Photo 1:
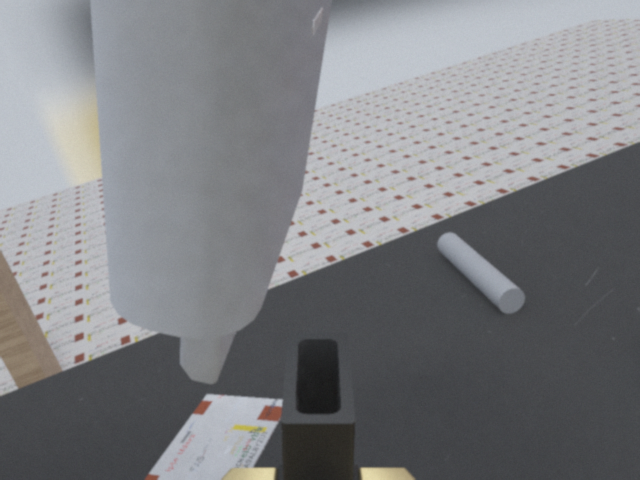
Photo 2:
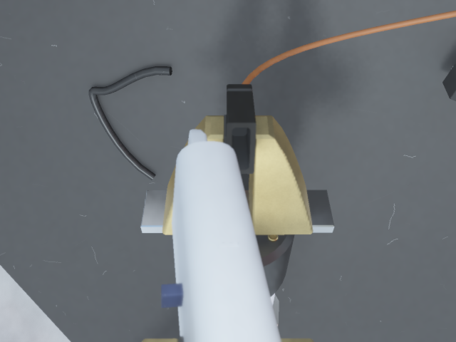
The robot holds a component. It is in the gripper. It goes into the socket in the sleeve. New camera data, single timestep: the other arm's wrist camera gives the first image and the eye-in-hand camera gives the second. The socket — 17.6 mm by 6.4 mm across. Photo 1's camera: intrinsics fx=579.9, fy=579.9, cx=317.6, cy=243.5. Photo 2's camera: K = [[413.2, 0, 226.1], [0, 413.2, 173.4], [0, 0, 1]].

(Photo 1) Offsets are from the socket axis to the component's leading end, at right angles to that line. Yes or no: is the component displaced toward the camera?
No
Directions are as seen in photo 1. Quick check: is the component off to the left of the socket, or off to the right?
It's off to the left.
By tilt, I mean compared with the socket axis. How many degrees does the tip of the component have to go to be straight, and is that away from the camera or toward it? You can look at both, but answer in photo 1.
10°, toward the camera
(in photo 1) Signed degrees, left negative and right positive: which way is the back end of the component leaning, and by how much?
+8°
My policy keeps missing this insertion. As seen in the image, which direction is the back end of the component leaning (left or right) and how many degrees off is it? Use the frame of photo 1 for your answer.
Right, 8 degrees
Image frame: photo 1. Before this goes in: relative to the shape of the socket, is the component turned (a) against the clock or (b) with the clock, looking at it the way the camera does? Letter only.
b
